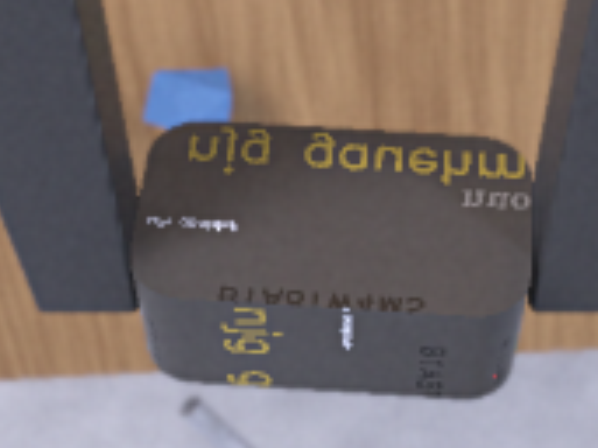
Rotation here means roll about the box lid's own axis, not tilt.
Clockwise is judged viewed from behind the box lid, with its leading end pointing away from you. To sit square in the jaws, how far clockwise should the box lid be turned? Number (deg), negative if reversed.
-4
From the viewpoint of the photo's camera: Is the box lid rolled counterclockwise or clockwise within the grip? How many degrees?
4° clockwise
